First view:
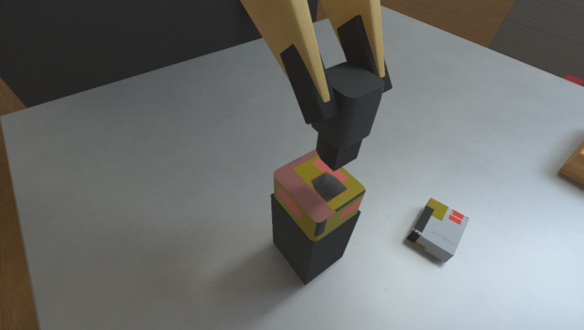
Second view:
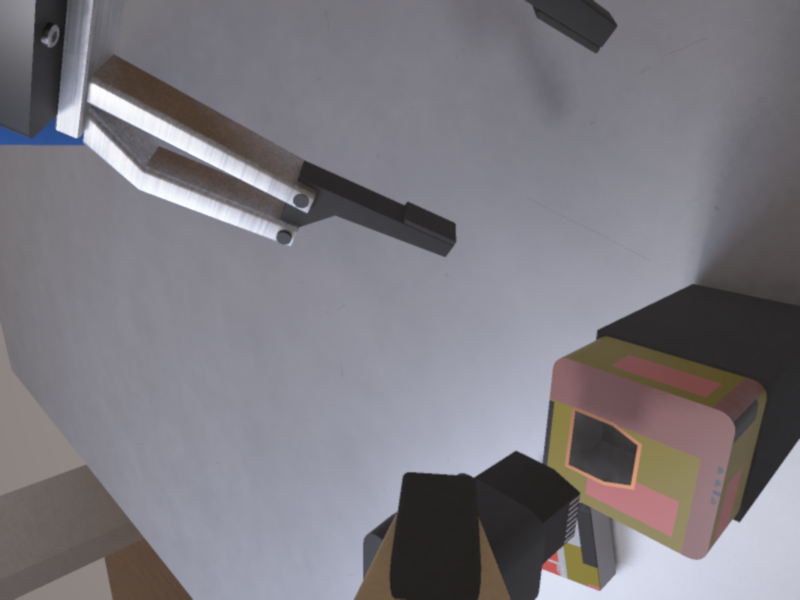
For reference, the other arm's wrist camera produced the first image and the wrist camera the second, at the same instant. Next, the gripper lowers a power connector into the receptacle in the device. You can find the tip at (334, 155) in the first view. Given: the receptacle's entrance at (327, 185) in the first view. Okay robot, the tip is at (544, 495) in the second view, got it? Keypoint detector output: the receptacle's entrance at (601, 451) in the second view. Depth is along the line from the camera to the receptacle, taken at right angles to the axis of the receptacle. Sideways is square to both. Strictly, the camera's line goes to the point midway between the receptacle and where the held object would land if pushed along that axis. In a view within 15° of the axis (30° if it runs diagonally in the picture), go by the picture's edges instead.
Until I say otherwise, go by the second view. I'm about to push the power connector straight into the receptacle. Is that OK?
Yes. It's lined up and straight, so guide it straight in.
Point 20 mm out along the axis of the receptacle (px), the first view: (333, 159)
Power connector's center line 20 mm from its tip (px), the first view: (341, 120)
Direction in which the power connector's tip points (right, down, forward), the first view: [-0.04, 0.65, 0.76]
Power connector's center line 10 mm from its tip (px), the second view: (514, 518)
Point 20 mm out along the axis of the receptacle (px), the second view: (553, 489)
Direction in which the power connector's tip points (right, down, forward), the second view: [0.72, -0.21, 0.66]
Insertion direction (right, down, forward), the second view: [0.72, -0.21, 0.66]
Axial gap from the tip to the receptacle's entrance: 23.1 mm
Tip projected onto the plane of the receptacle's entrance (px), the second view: (601, 451)
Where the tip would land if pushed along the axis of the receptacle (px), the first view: (327, 185)
